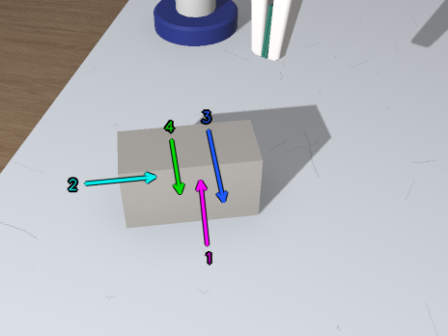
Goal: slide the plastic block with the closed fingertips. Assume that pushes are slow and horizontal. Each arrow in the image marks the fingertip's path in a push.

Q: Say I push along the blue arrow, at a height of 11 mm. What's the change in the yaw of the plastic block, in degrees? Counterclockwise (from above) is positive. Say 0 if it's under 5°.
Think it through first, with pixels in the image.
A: The push goes from (208, 130) to (223, 200).
In the image, it goes mostly down.
The center of mass is at (188, 173). Projected to the push's height, it's at (189, 188).
The push's line passes right of the center of mass.
Pushing down, right of the center of mass, turns it clockwise.
Answer: -42
